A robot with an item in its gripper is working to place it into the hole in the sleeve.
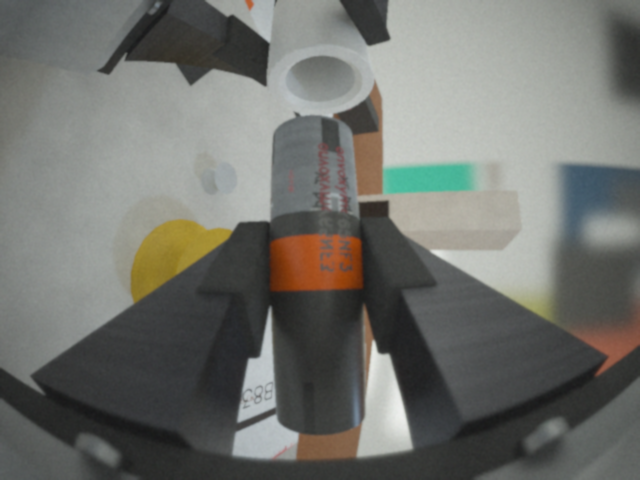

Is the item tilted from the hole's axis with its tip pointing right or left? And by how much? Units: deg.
1° right
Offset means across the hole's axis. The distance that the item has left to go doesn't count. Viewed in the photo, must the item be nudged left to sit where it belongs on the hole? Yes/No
No
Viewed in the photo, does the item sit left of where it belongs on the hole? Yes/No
Yes
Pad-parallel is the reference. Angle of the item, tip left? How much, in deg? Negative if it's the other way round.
0
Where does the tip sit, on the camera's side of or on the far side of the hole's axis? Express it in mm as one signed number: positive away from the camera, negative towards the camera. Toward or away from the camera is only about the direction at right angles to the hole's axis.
-5
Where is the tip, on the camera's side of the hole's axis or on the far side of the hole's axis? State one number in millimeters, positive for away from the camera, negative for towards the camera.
-5
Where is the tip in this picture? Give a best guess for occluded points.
[312, 137]
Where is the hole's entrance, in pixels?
[320, 85]
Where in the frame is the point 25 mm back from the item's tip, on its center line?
[314, 228]
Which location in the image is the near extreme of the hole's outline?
[319, 59]
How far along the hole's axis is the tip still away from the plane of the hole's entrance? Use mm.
23 mm
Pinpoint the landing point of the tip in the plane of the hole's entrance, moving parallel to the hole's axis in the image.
[309, 75]
